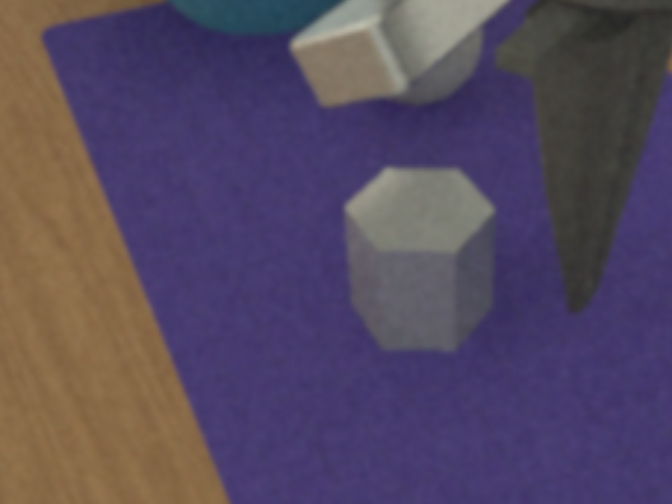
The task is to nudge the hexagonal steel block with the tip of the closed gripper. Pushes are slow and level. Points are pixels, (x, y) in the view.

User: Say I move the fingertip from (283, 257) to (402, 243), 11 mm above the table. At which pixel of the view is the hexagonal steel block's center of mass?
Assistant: (420, 258)

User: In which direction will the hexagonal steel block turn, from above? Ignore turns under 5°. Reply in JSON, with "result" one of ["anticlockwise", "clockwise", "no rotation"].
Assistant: {"result": "clockwise"}
